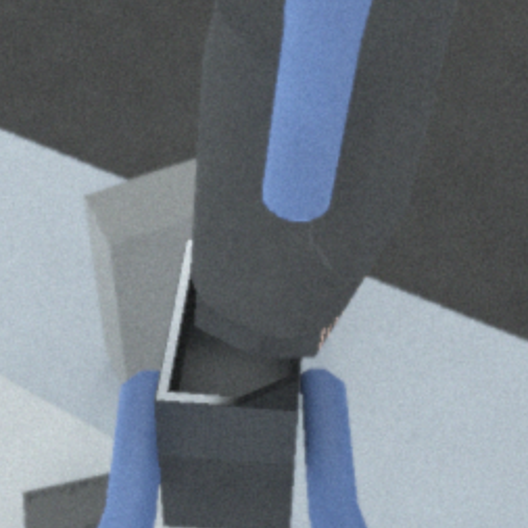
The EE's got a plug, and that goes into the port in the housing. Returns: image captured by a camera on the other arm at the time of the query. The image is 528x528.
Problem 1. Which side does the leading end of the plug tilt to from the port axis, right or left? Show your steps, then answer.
Leading end at x=295, y=284
10 mm back along its center line: x=305, y=222
If it were straight, that would be at x=298, y=217
The difference has a component of 6.6 px right
At about 9.73 px/mm, that's 6.6 / 9.73 = 0.7 mm
Its tail end leans asin(0.7 / 10) = 4° that way, so its leading end points left
Answer: left
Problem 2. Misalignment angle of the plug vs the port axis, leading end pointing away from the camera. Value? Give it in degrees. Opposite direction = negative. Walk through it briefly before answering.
If it were straight, the plug would be seen about 42° from end-on
It's seen about 39° from end-on
Its tail end leans 42 - 39 = 3° towards the camera, so its leading end points away from the camera
Answer: 3
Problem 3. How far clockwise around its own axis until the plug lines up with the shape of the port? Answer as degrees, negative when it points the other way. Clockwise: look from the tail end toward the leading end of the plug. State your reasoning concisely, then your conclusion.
Across its leading end, its midline runs from x=245, y=260 to x=346, y=309
Matched to the port, that would run from x=238, y=277 to x=351, y=290
So it's rolled about 24° clockwise
Answer: -24
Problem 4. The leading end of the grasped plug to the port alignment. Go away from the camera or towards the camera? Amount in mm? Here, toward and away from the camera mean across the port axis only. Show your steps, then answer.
Leading end at x=295, y=284, port at x=237, y=317
Gap along the axis ≈ 7.5 mm
Pushed straight in, it lands at x=293, y=330
Its miss has a component of 11.3 px towards the camera
Scale that way ≈ 6.93 px/mm
Offset = 11.3 / 6.93 = 1.6 mm
Answer: 1.6 mm away
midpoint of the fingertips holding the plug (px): x=319, y=81
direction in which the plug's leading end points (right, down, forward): [-0.10, 0.76, 0.64]
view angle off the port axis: 41 degrees
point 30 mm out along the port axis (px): x=237, y=111
